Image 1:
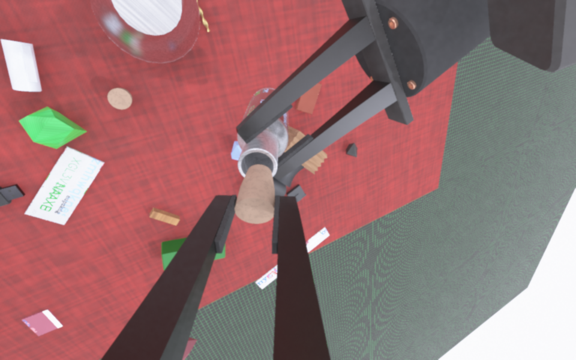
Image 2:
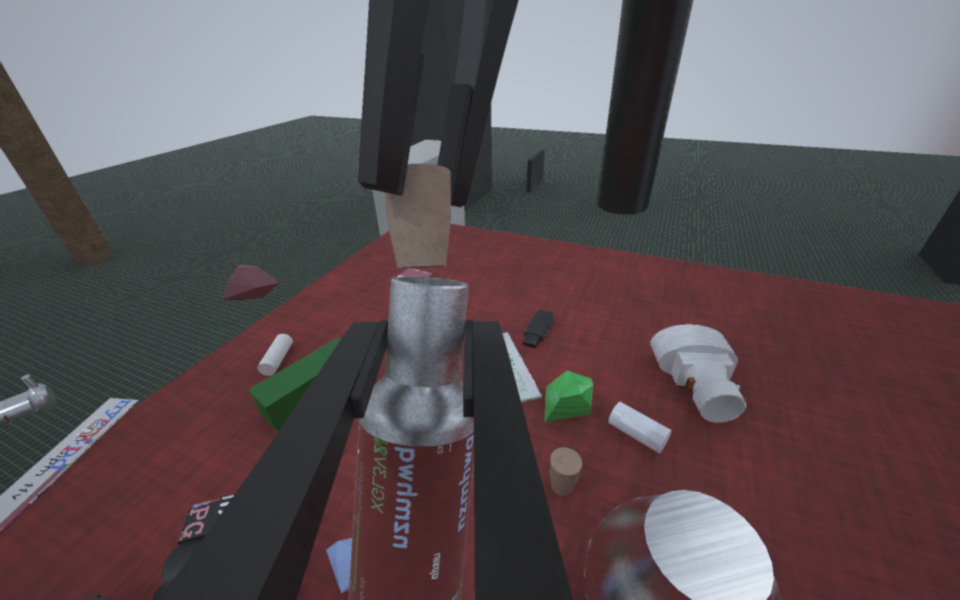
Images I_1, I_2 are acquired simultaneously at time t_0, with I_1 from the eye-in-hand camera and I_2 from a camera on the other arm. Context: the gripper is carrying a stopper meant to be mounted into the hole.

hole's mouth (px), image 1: x=257, y=166
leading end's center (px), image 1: x=259, y=174
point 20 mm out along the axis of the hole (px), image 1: x=253, y=188
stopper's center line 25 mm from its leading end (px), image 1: x=254, y=211
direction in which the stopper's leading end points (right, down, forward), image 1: [0.01, -0.68, 0.73]
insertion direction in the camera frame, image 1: [0.00, -0.55, 0.84]
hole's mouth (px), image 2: x=430, y=281
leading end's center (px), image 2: x=421, y=266
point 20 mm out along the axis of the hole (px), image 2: x=436, y=206
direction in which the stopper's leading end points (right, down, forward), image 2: [0.05, 1.00, 0.05]
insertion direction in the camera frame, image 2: [-0.09, 0.99, 0.14]
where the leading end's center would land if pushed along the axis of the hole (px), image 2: x=420, y=280
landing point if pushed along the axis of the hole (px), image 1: x=260, y=170

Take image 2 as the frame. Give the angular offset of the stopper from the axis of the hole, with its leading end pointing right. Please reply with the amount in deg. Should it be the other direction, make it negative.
7

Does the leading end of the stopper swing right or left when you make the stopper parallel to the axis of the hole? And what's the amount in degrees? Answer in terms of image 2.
left, 7 degrees

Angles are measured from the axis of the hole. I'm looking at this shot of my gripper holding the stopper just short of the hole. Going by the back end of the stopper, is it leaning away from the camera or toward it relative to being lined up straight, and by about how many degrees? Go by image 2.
Away from the camera, 6°

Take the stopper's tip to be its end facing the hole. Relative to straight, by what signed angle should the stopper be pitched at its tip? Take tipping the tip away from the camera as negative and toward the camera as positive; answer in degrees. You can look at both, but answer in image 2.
-6°
